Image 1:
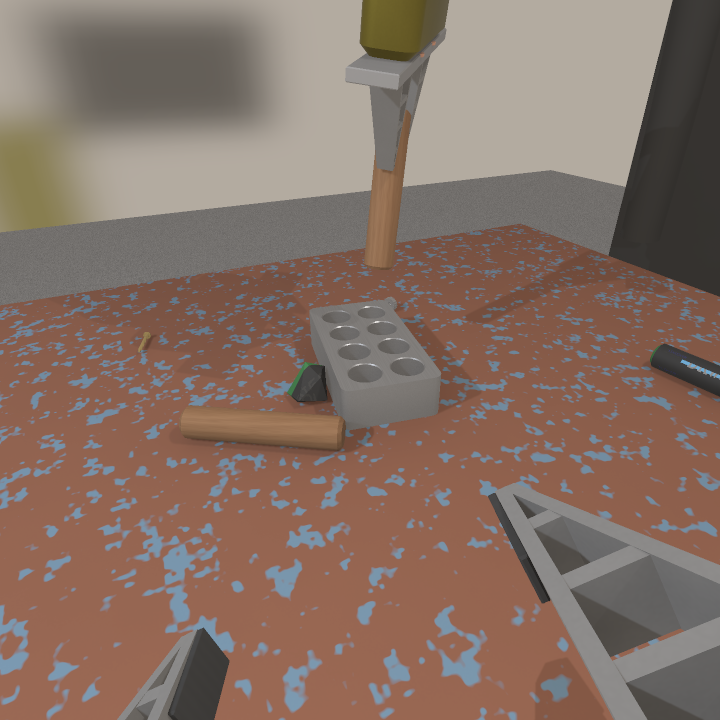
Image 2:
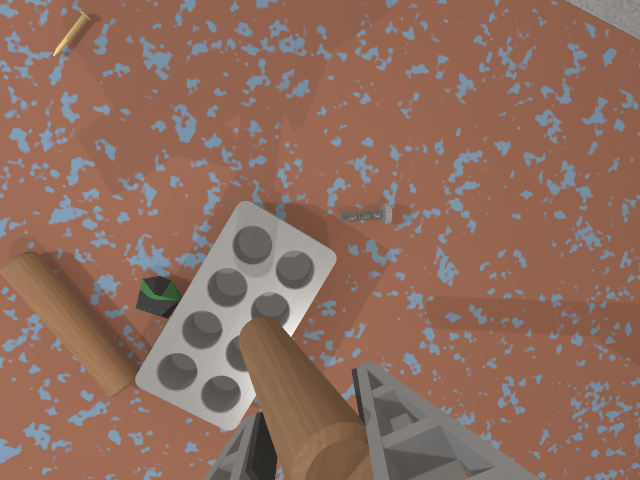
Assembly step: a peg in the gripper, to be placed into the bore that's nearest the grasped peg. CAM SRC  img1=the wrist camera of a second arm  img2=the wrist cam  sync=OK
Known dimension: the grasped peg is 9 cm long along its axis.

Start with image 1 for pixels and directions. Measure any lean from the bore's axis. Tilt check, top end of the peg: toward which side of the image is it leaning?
Right

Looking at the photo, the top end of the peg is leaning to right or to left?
right

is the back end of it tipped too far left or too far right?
right

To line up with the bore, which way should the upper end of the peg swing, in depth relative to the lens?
Toward the lens

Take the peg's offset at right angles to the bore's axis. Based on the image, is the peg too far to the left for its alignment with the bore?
Yes

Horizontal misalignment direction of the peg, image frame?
left

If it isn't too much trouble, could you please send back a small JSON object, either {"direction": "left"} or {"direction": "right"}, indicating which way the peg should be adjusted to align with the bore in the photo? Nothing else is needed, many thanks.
{"direction": "right"}

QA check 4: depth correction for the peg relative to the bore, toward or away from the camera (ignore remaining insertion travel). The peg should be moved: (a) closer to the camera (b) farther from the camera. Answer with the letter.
b
